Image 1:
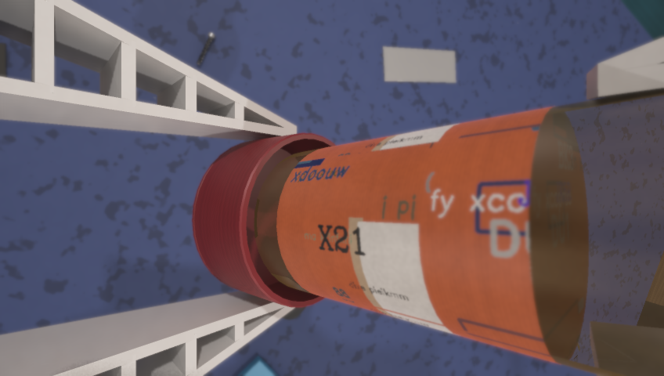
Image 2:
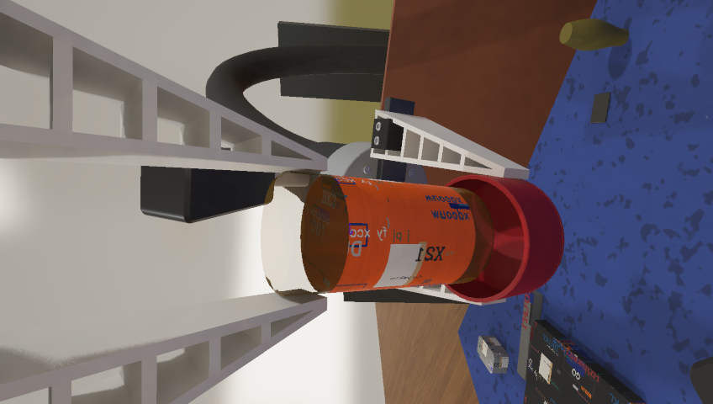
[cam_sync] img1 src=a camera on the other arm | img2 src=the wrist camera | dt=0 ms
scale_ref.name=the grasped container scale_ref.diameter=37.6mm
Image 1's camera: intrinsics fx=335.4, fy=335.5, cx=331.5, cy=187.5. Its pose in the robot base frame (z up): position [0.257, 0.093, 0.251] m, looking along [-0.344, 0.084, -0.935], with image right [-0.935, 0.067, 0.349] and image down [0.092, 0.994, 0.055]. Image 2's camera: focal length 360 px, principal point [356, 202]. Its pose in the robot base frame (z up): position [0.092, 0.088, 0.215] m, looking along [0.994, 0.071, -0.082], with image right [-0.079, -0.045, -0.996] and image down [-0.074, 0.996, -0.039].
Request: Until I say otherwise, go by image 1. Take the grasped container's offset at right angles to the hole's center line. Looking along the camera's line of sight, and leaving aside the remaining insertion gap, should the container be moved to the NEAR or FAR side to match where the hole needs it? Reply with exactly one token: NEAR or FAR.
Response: FAR
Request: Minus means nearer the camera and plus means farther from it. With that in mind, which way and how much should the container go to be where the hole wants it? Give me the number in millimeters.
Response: +3.7 mm
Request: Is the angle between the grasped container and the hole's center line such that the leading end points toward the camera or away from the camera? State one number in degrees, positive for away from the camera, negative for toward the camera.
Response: +5.0
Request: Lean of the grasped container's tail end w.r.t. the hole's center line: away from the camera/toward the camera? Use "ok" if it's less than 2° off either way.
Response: Toward
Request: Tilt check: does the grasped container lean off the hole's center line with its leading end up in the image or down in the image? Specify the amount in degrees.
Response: Down, 1.5°
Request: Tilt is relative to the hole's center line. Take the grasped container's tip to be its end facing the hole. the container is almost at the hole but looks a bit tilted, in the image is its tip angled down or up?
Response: its tip is angled down.
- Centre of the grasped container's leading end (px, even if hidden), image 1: [309, 219]
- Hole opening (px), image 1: [313, 219]
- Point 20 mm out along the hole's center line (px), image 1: [371, 223]
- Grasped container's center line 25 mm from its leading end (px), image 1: [380, 222]
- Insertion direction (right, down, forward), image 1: [-0.76, 0.00, 0.65]
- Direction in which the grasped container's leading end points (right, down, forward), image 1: [-0.70, 0.04, 0.71]
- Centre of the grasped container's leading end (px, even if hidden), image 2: [458, 235]
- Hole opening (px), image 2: [468, 238]
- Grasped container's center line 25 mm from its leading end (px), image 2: [409, 234]
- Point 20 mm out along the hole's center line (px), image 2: [432, 240]
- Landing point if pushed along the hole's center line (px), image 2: [461, 234]
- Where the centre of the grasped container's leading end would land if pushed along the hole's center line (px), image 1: [304, 219]
